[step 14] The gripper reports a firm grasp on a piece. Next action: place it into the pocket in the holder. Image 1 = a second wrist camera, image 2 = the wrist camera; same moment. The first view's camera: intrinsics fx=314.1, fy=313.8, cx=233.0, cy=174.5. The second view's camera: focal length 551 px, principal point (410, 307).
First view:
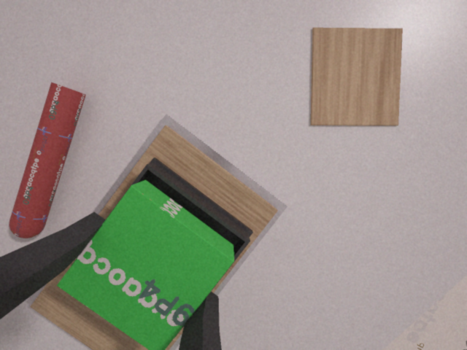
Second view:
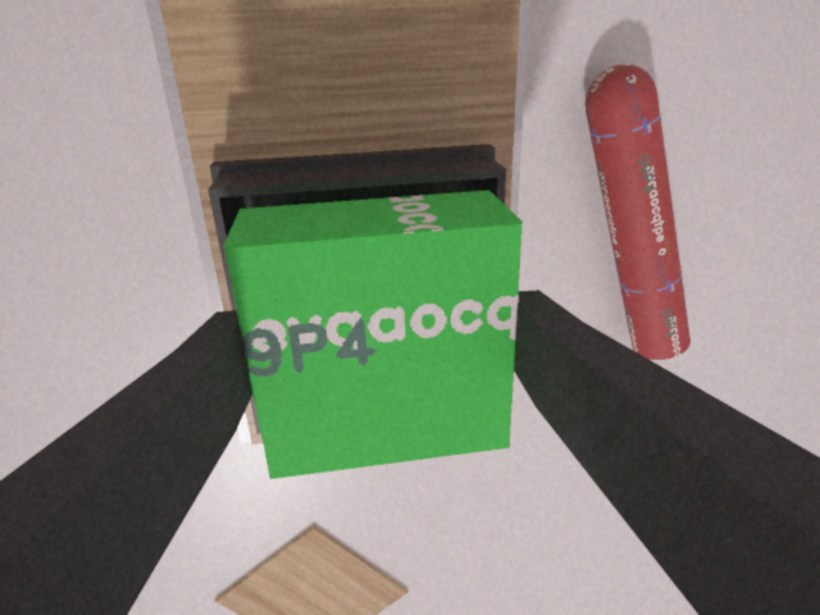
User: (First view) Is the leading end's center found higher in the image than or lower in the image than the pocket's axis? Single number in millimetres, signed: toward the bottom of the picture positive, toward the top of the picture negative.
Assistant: 0.4
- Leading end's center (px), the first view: (157, 255)
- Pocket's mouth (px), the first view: (160, 253)
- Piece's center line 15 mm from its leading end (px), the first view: (150, 265)
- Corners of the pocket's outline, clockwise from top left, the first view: (147, 169), (245, 241), (173, 333), (76, 264)
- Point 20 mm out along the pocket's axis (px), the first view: (152, 267)
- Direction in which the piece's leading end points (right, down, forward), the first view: [-0.02, -0.08, 1.00]
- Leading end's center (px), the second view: (375, 309)
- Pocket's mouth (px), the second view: (371, 311)
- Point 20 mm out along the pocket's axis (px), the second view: (379, 350)
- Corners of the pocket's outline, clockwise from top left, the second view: (218, 197), (497, 177), (490, 400), (263, 427)
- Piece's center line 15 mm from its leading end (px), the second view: (381, 338)
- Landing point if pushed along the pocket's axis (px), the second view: (374, 307)
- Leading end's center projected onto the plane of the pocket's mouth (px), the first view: (158, 254)
